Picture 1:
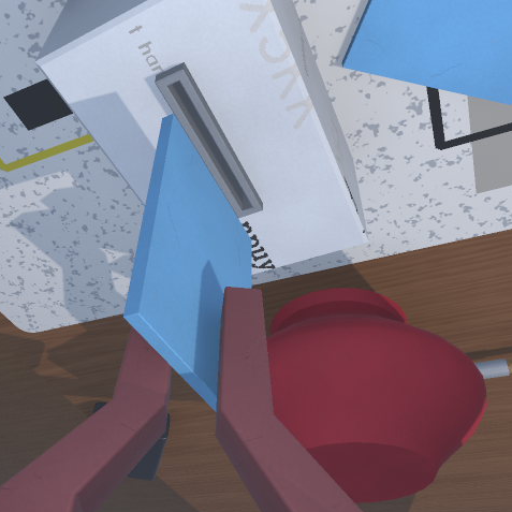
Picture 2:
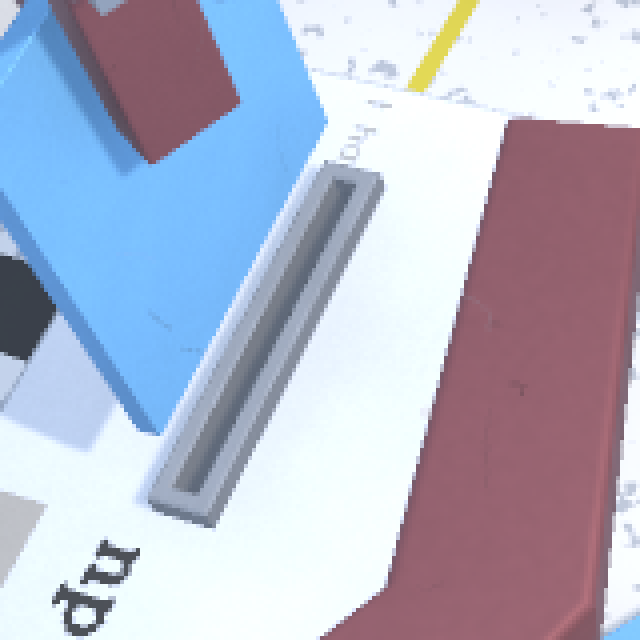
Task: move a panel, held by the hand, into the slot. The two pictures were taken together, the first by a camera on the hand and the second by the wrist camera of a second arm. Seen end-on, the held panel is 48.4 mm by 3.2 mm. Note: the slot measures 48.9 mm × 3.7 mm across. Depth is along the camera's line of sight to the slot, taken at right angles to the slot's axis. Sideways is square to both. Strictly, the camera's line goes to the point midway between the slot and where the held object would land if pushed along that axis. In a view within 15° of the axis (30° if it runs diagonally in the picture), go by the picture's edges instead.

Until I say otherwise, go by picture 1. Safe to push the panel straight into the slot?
Yes. It's lined up and straight, so push it straight in.
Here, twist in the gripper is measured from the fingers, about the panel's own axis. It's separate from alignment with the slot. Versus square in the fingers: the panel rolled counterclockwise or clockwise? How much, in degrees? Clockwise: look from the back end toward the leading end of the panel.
counterclockwise, 30°
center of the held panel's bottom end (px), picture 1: (211, 184)
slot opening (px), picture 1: (213, 153)
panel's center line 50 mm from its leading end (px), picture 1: (199, 333)
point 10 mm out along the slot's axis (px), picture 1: (212, 174)
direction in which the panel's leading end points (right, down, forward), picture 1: [0.09, -0.75, 0.66]
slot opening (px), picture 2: (267, 327)
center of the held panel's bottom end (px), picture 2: (237, 269)
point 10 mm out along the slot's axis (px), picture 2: (247, 287)
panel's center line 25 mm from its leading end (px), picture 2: (179, 156)
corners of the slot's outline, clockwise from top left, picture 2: (332, 176), (356, 182), (196, 492), (171, 485)
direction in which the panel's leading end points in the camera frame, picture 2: [0.13, 0.60, 0.79]
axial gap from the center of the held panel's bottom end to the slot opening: 14.2 mm
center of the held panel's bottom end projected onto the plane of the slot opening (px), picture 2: (267, 327)
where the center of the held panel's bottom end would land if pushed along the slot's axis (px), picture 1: (213, 153)
